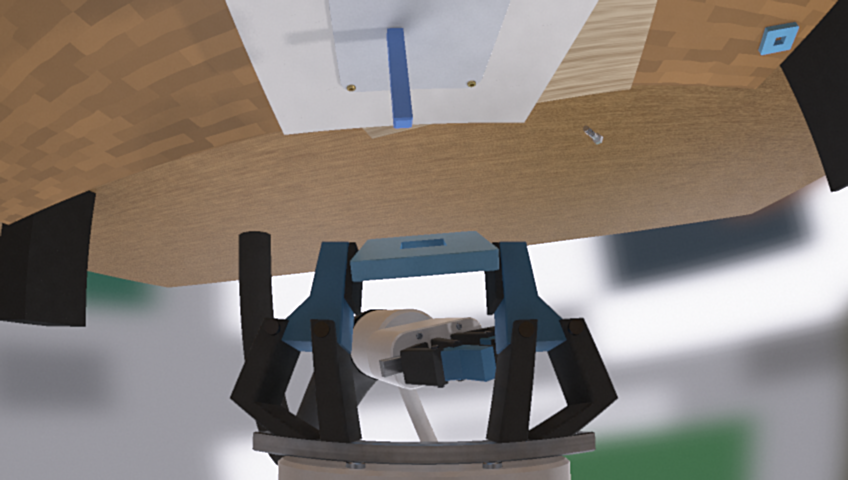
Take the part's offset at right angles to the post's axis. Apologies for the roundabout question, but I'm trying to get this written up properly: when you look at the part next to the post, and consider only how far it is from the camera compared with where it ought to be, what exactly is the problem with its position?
It's too close to the camera
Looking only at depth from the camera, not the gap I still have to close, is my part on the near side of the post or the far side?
It's on the near side.
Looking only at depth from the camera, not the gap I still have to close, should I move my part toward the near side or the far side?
Toward the far side.
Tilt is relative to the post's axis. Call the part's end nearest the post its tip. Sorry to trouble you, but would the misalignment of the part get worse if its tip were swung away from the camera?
No
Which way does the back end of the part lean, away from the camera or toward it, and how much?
Away from the camera, 22 degrees.
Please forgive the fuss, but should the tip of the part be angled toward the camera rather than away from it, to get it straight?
No
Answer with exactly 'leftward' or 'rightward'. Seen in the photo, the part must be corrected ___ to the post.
leftward
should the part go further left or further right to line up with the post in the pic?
further left
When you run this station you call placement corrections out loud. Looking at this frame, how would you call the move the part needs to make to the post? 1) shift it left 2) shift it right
1
